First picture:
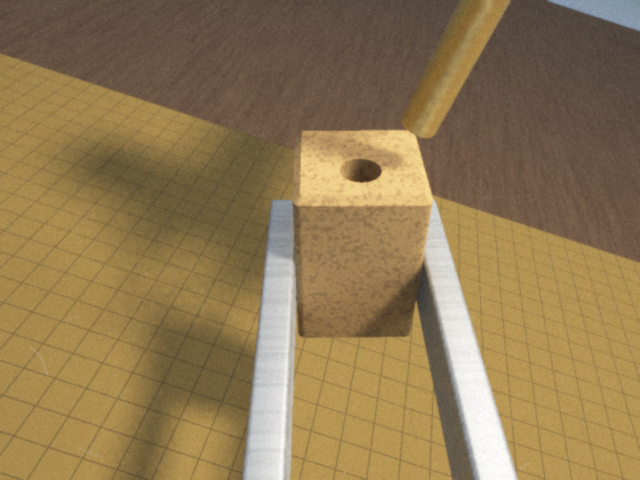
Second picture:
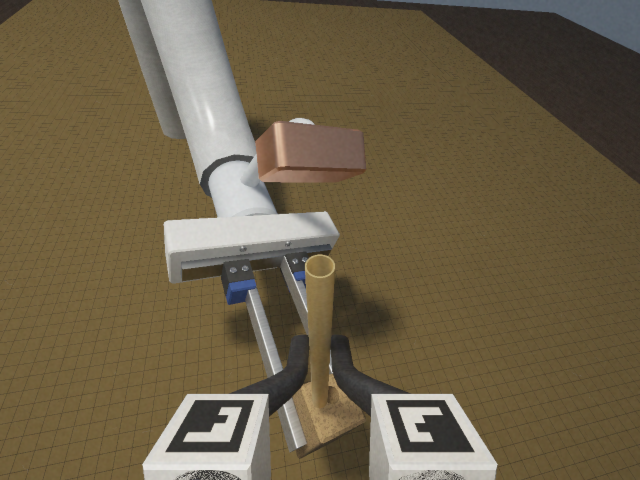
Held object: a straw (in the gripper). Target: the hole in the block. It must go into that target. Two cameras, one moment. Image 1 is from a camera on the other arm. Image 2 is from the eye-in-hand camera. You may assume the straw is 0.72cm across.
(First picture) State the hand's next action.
Swing the straw's rear end 17° left and 5° away from the camera, pivoting on its leading end. Shift the straw 10.4 mm left and 3.1 mm towards the camera. Then guide it straight in.
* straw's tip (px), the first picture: (418, 125)
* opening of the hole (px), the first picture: (360, 170)
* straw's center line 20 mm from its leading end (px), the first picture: (468, 31)
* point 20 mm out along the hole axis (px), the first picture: (366, 76)
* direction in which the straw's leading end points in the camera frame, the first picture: [-0.29, 0.63, 0.72]
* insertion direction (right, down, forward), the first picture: [0.00, 0.75, 0.66]
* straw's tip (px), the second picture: (319, 399)
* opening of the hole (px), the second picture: (331, 394)
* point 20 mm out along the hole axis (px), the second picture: (345, 381)
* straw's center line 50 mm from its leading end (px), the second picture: (319, 353)
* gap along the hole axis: 9.3 mm
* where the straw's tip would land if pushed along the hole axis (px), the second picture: (314, 405)
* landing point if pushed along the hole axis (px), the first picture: (412, 166)
